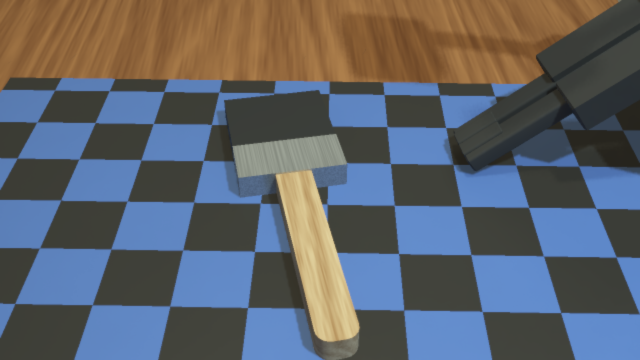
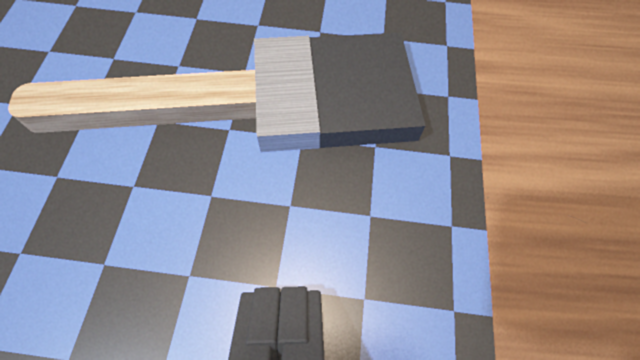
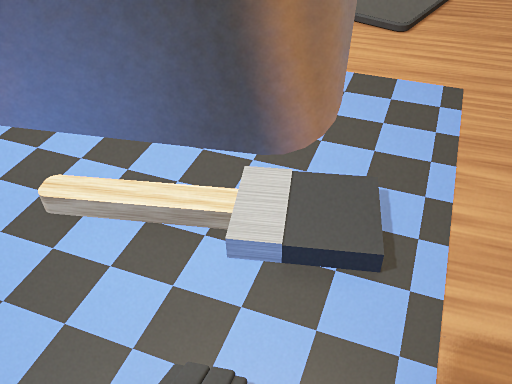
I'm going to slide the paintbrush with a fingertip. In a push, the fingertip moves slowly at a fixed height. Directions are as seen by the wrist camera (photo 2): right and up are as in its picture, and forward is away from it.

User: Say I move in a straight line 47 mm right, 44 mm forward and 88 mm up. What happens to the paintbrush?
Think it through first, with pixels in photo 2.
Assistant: The push goes from (281, 299) to (392, 82).
In photo 2, it goes mostly up.
The center of mass is at (265, 93).
The push's line passes right of the center of mass.
Pushing up, right of the center of mass, turns it counterclockwise.
Answer: It slides, and turns counterclockwise by about 20° (seen from above).
